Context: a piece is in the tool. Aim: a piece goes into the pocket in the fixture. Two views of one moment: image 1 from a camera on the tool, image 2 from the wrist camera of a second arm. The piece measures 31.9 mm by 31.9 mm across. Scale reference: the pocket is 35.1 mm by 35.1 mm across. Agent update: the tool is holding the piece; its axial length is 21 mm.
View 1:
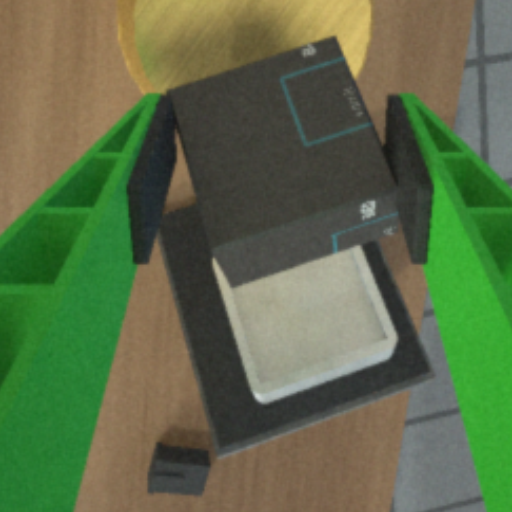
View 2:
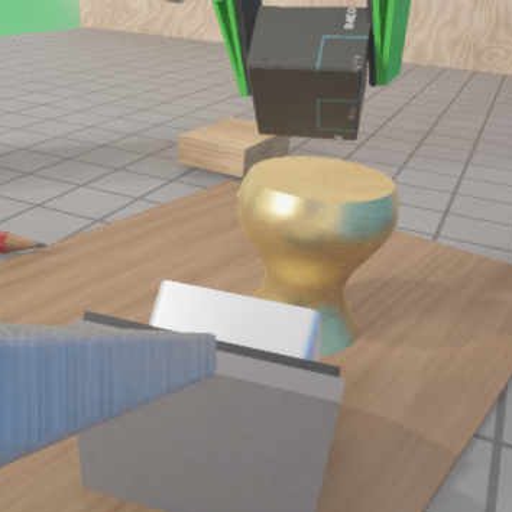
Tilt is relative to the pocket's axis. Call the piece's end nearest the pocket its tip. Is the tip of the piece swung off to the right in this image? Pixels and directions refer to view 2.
Yes.
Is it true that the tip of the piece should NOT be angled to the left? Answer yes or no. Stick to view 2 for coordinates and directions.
no
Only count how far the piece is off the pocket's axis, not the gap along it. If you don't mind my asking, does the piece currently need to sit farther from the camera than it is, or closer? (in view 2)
closer
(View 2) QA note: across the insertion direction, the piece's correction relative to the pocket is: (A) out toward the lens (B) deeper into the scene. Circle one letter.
A
